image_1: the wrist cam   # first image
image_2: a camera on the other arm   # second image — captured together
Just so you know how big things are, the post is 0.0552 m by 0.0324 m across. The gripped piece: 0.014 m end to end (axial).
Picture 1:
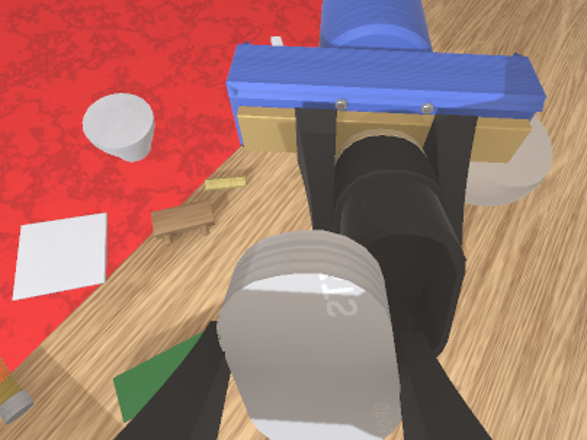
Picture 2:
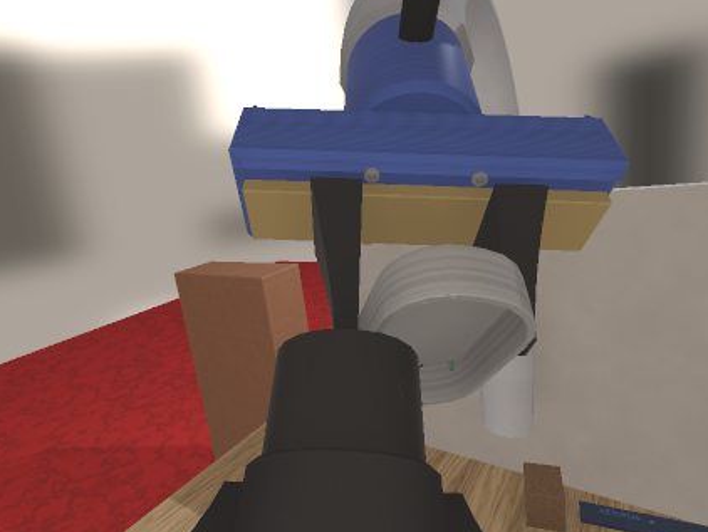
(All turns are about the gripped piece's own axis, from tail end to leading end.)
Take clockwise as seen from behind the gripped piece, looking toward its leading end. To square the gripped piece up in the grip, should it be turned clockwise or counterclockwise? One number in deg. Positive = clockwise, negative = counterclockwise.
12

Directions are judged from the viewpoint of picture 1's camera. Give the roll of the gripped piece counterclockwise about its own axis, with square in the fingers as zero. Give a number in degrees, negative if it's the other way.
12

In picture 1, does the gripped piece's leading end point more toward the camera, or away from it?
Away

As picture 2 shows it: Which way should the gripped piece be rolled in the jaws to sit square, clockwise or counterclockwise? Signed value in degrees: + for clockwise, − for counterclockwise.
-12

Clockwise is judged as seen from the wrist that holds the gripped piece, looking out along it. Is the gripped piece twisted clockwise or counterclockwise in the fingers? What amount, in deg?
Counterclockwise, 12 deg
